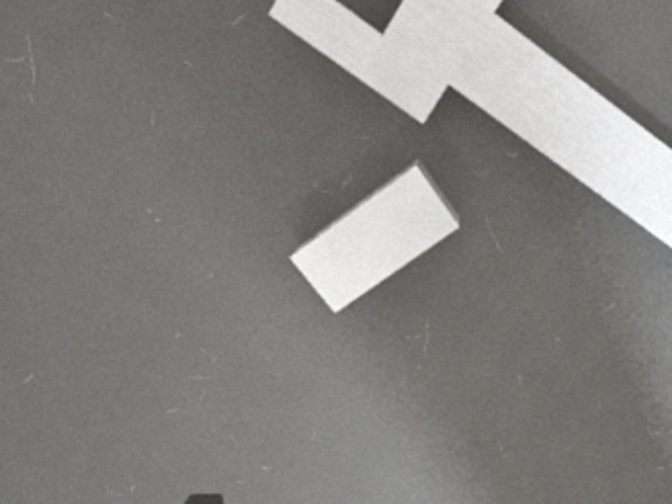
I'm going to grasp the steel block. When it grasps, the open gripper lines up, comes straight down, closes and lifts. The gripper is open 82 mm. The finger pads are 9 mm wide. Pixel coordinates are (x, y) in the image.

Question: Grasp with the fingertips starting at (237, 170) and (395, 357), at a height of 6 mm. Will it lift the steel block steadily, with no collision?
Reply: Yes.
